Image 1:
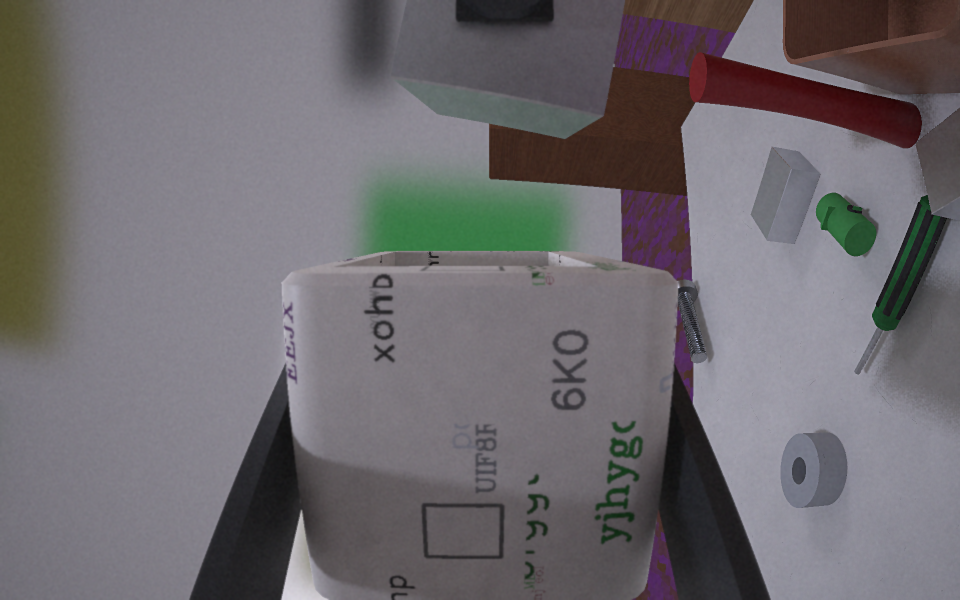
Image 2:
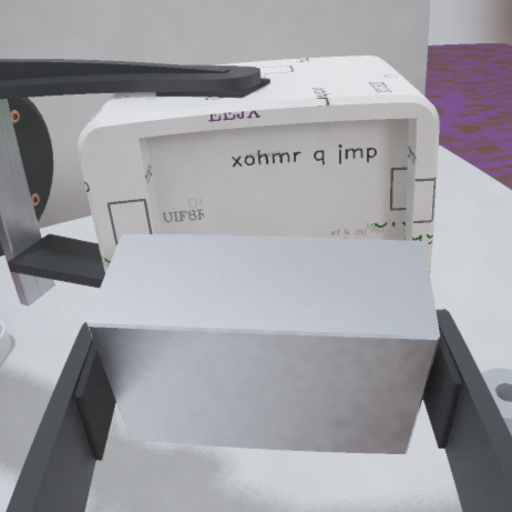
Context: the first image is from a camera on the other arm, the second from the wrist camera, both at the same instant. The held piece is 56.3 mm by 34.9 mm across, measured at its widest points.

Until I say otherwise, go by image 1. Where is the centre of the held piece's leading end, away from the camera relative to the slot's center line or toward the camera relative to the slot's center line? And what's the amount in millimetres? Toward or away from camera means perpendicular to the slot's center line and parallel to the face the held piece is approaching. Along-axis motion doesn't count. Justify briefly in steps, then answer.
Image 1: leading end at [499, 114], slot at [469, 256]
Image 2: leading end at [272, 302], slot at [284, 209]
Let g be the gap along the axis, d the offset away from image 1's camera, and s the offset to the right in image 1
s ≈ 6.4 mm
In image 1 it looks 30.2 mm out along the axis: 1.0 g + 0.05 d = 30.2
In image 2 it looks -4.4 mm across the axis (right is positive): 1.0 d - 0.05 s = -4.4
Solving: g = 30.4 mm, d = -4.1 mm
Answer: toward, 4.1 mm
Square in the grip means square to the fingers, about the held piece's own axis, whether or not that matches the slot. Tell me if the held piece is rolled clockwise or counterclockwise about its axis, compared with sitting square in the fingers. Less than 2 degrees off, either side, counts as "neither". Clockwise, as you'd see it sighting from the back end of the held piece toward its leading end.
neither
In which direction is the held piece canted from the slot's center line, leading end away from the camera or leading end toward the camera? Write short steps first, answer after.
If it were straight, the held piece would be seen about 103° from end-on
It's seen about 96° from end-on
Its back end leans 103 - 96 = 7° toward the camera, so its leading end points away from the camera
Answer: away
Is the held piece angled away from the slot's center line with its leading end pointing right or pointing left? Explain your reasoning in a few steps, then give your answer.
Leading end at [499, 114]
20 mm back along its center line: [517, 26]
If it were straight, that would be at [498, 27]
The difference has a component of 17.7 px right
At about 4.67 px/mm, that's 17.7 / 4.67 = 3.8 mm
Its back end leans asin(3.8 / 20) = 11° that way, so its leading end points left
Answer: left
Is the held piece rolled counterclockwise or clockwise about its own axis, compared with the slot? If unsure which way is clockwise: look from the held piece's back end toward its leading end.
clockwise
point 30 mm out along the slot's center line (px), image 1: [469, 120]
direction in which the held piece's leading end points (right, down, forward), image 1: [-0.19, 0.95, 0.24]
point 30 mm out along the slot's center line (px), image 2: [291, 273]
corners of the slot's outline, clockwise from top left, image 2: [138, 138], [417, 118], [410, 276], [166, 294]
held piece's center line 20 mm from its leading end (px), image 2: [264, 381]
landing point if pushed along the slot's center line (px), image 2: [269, 234]
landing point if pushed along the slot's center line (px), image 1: [499, 257]
